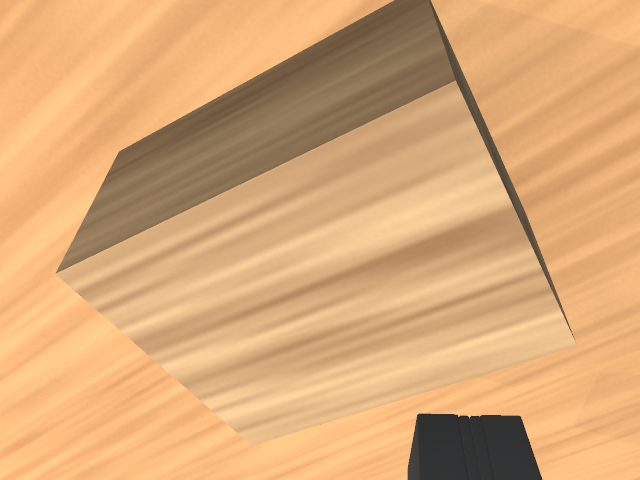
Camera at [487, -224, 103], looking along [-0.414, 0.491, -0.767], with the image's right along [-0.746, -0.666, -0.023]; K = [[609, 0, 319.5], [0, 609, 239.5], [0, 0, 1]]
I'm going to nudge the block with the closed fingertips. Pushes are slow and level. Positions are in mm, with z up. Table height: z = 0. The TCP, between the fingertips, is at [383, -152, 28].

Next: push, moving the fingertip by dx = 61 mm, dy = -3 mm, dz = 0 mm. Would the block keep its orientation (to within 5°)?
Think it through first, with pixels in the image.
The push goes from [461, 445] to [253, 308].
In the image, it goes mostly left.
The center of mass is at [328, 240]. Projected to the push's height, it's at [327, 277].
The push's line passes below the center of mass.
Pushing left, below the center of mass, turns it clockwise.
Answer: No

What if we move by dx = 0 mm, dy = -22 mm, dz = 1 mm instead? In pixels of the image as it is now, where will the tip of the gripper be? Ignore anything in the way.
[544, 408]

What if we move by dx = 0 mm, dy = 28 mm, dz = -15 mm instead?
[370, 434]

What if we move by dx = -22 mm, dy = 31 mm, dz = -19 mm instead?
[416, 458]

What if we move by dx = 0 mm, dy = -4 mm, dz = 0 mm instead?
[474, 438]

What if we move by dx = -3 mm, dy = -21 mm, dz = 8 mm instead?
[560, 443]
